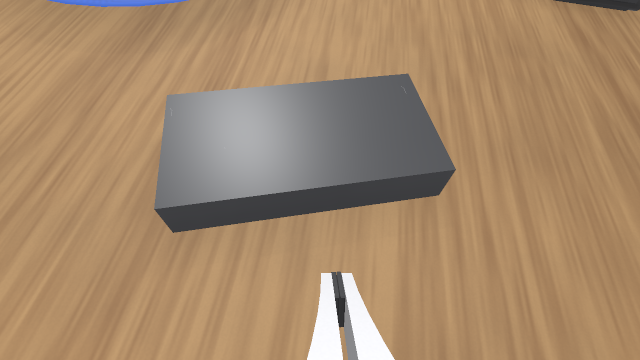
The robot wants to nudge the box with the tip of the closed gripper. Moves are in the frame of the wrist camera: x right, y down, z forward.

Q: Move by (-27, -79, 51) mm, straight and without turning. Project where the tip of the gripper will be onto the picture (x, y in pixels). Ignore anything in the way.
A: (277, 93)

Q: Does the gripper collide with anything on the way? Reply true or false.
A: true
